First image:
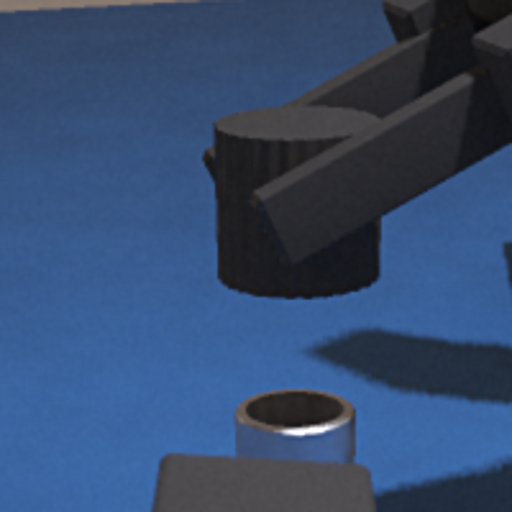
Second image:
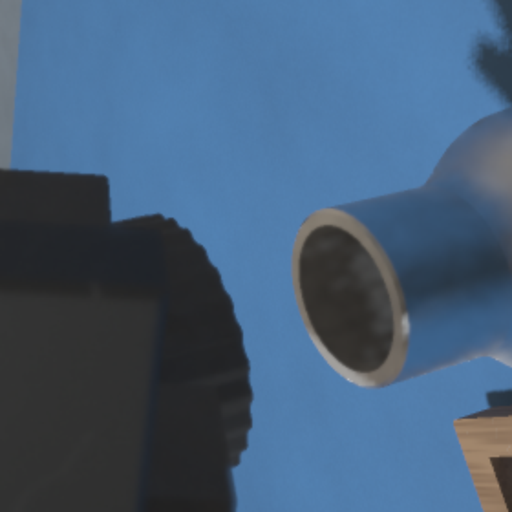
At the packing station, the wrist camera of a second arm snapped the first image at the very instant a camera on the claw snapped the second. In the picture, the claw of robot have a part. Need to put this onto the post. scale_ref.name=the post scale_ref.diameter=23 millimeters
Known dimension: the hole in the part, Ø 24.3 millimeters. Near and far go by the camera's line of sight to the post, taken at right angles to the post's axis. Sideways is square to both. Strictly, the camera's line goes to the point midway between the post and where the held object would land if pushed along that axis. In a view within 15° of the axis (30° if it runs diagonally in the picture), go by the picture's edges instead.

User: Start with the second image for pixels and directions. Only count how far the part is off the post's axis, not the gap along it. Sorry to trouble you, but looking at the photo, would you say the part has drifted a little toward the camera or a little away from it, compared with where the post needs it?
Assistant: toward

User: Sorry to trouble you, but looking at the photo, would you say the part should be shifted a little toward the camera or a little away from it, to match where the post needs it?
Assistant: away

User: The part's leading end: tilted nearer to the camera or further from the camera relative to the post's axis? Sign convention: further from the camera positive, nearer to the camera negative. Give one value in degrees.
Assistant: 0
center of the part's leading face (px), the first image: [299, 275]
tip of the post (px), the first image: [294, 409]
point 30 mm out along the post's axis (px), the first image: [292, 256]
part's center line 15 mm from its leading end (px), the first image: [298, 196]
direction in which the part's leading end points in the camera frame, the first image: [0.03, 0.93, 0.37]
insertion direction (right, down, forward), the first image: [0.03, 0.93, 0.37]
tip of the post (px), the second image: [343, 297]
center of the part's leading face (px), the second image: [179, 341]
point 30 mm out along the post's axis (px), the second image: [140, 351]
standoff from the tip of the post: 25.8 mm
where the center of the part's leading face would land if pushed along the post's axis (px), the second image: [353, 294]
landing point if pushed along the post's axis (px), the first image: [300, 405]

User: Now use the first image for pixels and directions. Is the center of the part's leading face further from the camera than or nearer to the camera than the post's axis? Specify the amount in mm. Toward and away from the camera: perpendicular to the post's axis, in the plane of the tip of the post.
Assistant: 2.0 mm further

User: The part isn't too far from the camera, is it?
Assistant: Yes, it is.
